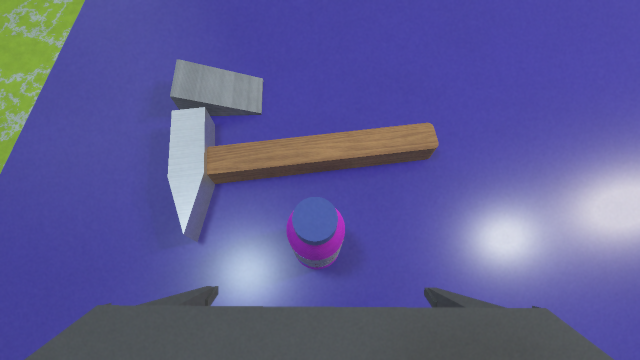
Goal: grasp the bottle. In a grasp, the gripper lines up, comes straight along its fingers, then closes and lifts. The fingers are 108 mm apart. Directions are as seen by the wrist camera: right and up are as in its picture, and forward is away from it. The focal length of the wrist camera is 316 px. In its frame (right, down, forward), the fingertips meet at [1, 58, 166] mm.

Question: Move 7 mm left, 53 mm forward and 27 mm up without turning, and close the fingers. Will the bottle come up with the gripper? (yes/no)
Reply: yes
